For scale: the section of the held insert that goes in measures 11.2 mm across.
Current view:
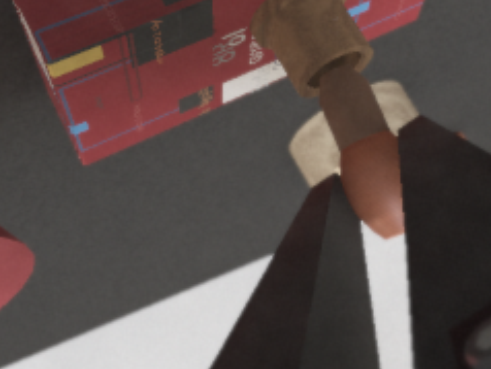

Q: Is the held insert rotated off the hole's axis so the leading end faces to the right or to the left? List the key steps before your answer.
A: Leading end at (335,72)
30 mm back along its center line: (393,206)
If it were straight, that would be at (410,195)
The difference has a component of 21.2 px to the left
At about 5.07 px/mm, that's 21.2 / 5.07 = 4.2 mm
Its back end leans asin(4.2 / 30) = 8° that way, so its leading end points to the right
Final answer: Right
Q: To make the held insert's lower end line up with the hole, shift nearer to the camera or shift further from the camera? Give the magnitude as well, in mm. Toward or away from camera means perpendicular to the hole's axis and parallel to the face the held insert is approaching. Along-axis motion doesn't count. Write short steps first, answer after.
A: Leading end at (335,72), hole at (335,72)
Gap along the axis ≈ 0.7 mm
Pushed straight in, it lands at (333,70)
Its miss has a component of 2.6 px nearer to the camera
Scale that way ≈ 1.71 px/mm
Offset = 2.6 / 1.71 = 1.5 mm
Final answer: 1.5 mm further
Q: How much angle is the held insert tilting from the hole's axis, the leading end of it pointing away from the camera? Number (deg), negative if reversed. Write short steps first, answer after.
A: If it were straight, the held insert would be seen about 69° from end-on
It's seen about 75° from end-on
Its back end leans 75 - 69 = 6° further from the camera, so its leading end points nearer to the camera
Final answer: -6
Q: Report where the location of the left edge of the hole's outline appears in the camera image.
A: (309,88)
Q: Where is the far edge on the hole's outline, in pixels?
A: (341,81)
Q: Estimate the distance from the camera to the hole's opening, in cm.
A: 18.3 cm
